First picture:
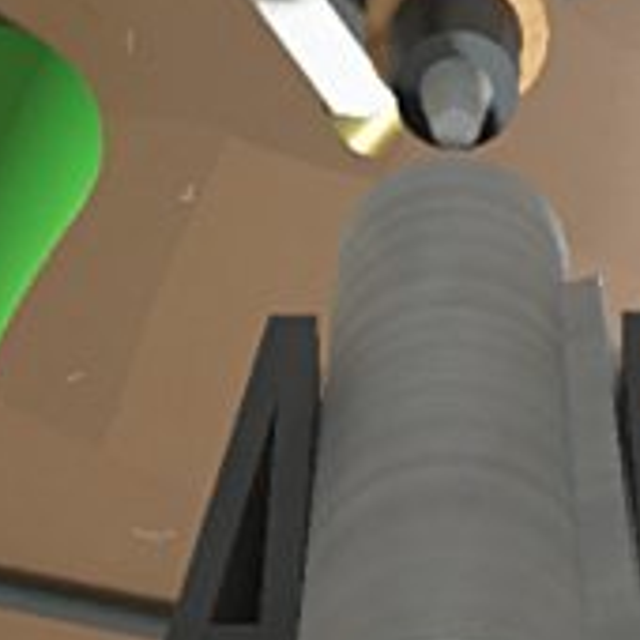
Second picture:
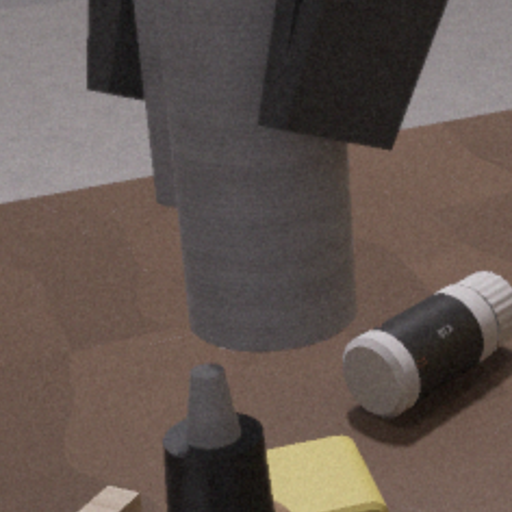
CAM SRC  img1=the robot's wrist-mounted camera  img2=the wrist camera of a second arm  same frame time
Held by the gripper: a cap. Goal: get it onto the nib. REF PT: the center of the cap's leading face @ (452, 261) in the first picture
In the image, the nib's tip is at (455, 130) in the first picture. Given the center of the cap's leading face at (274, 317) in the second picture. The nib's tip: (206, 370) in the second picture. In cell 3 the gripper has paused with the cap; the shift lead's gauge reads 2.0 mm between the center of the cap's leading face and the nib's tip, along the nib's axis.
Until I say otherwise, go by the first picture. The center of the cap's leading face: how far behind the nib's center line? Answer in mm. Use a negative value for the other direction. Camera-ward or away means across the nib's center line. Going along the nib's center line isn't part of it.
8.5
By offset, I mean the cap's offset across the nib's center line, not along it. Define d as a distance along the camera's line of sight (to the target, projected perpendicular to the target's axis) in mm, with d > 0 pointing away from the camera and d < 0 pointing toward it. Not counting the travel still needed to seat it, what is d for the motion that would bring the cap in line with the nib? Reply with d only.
-8.5
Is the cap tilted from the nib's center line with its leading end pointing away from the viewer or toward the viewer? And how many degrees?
0°
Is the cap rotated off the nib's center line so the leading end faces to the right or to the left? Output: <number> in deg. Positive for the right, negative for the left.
0
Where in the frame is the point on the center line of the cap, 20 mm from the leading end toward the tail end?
(451, 420)
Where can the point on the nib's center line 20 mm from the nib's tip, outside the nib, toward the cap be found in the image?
(455, 271)
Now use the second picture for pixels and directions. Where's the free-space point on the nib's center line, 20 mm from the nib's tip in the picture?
(184, 154)
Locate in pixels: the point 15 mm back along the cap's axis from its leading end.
(261, 163)
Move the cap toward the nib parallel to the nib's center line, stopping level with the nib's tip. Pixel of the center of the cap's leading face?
(275, 337)
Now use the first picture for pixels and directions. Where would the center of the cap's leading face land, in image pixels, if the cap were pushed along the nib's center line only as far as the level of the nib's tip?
(452, 247)
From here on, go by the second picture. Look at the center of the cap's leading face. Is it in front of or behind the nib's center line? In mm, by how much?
5.6 mm behind
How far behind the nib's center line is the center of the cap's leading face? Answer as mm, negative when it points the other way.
5.6
